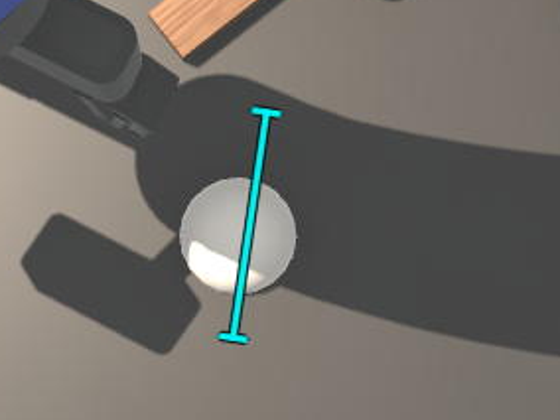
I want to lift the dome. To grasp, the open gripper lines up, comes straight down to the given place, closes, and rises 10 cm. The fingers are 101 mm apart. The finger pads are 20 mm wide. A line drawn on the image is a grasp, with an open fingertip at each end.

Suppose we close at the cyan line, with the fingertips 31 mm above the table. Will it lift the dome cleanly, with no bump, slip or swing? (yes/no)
no
